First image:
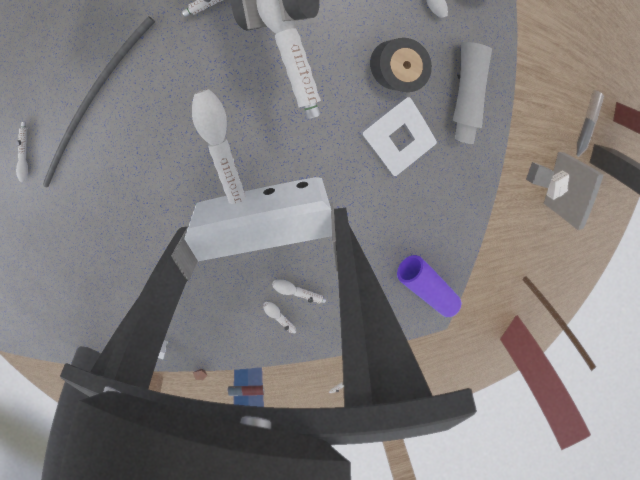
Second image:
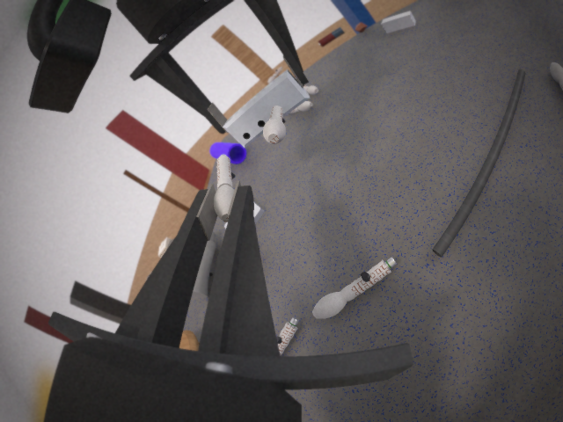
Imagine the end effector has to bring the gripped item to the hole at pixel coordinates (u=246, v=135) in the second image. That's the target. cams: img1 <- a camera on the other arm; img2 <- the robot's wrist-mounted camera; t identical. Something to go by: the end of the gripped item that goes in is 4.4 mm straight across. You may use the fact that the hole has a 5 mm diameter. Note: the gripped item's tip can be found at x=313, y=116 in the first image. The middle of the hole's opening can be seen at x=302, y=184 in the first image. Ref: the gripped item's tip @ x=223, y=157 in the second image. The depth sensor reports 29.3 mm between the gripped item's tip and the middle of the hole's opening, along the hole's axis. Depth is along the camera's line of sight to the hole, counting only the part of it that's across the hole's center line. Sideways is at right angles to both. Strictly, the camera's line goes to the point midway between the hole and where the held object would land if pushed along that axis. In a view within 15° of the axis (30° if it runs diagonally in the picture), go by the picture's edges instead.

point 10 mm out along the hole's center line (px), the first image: x=298, y=163
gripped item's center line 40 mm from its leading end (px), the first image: x=276, y=7
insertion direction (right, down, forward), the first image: [0.12, 0.71, 0.70]
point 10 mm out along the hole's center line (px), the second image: x=244, y=141
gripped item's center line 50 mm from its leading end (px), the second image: x=227, y=217
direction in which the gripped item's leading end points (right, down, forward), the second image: [-0.22, -0.69, 0.69]
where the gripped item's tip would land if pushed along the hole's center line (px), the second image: x=233, y=137
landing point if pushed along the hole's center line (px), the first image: x=323, y=188
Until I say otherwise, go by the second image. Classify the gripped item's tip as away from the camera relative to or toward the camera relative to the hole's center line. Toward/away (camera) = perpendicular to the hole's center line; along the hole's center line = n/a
away
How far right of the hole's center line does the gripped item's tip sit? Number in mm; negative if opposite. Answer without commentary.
-8.2
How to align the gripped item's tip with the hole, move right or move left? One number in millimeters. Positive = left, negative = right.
-8.2
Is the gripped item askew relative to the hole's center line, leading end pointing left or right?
left
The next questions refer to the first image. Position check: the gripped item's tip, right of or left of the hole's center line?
right
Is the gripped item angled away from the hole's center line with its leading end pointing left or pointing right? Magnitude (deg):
right, 8.9°
